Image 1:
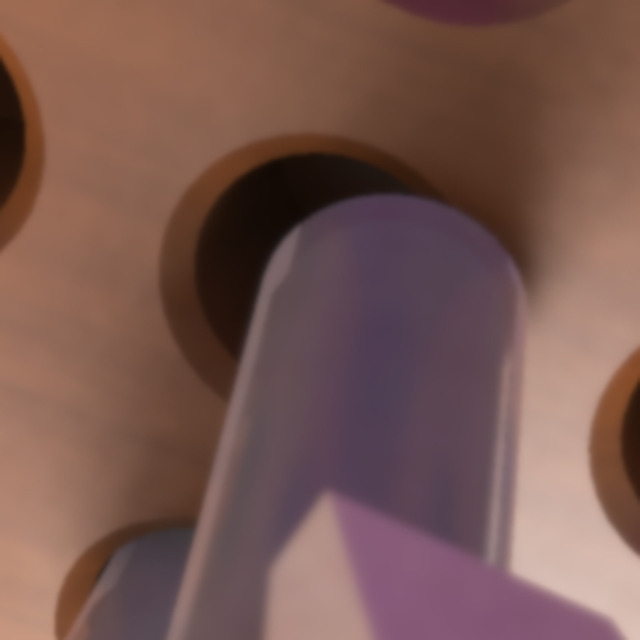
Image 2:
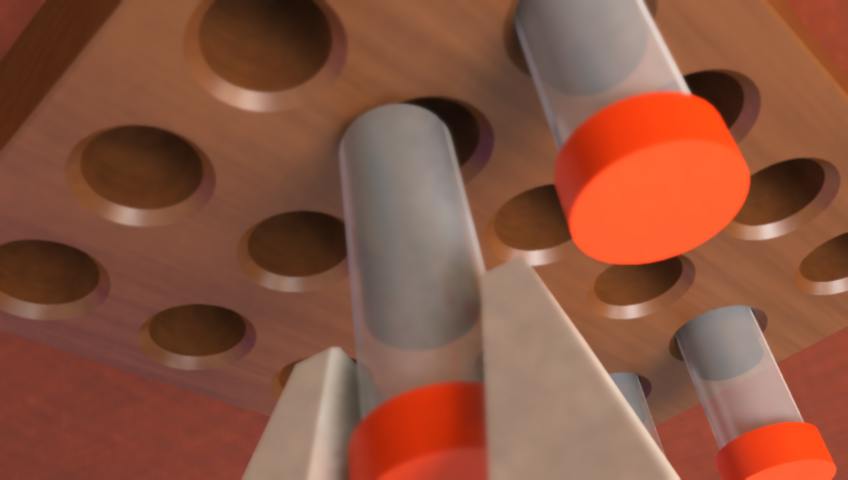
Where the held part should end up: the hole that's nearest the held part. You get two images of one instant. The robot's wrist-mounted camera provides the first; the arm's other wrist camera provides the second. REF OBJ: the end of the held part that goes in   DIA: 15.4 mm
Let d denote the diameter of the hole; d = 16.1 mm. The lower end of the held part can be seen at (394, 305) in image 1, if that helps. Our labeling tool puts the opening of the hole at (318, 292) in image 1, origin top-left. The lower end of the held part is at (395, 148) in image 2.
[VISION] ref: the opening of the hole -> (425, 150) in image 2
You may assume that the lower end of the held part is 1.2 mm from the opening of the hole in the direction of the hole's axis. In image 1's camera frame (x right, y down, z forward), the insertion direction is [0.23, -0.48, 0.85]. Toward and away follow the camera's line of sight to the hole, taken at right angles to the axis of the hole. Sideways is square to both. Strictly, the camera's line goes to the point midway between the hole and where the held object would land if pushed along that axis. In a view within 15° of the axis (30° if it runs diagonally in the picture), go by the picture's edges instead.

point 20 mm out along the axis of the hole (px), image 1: (236, 447)
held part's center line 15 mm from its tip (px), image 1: (369, 454)
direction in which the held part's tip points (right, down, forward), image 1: [0.14, -0.60, 0.79]
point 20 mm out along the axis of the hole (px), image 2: (448, 261)
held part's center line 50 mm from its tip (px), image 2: (447, 453)
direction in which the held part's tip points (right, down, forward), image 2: [-0.12, -0.65, 0.75]
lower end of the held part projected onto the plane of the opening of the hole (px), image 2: (394, 142)
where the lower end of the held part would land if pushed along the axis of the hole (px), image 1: (398, 296)
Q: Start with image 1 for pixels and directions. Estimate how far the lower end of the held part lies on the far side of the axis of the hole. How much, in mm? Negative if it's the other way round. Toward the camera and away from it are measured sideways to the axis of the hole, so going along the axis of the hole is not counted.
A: -2.0
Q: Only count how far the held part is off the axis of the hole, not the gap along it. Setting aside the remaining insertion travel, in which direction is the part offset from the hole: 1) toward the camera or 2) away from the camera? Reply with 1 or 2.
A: 1
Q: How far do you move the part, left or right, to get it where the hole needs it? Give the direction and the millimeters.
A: 4.3 mm left
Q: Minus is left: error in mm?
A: 4.3 mm
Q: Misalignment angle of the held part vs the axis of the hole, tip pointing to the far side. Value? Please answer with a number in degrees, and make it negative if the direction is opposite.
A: -4.8
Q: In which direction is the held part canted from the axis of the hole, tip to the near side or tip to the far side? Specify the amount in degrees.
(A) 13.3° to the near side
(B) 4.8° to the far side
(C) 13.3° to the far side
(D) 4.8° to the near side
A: D
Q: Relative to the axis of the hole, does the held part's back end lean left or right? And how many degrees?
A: right, 7.7°
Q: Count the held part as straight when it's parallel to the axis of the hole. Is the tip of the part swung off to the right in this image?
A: No.
